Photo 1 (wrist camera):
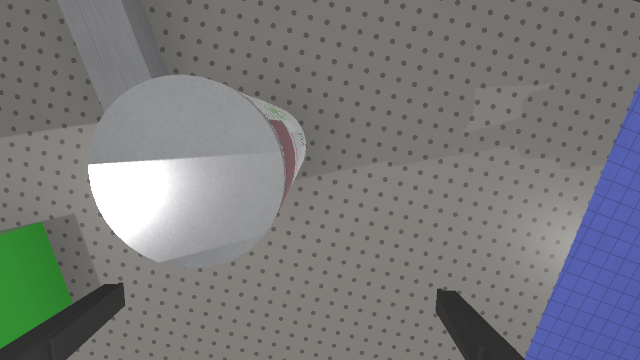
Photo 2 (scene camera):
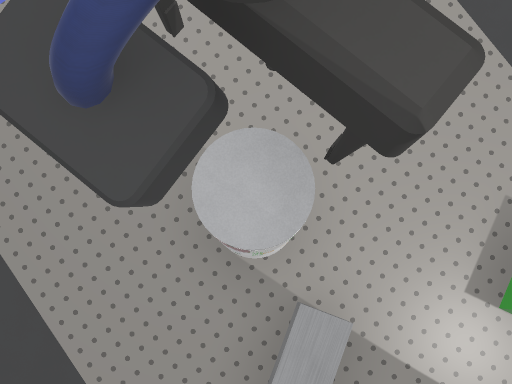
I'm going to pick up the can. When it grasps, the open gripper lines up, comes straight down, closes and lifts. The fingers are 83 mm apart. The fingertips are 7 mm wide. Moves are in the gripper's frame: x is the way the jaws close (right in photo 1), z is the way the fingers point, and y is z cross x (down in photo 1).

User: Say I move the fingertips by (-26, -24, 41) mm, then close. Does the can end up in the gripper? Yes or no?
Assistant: Yes

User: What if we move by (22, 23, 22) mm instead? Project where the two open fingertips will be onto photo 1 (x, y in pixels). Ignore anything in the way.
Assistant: (232, 325) and (474, 330)
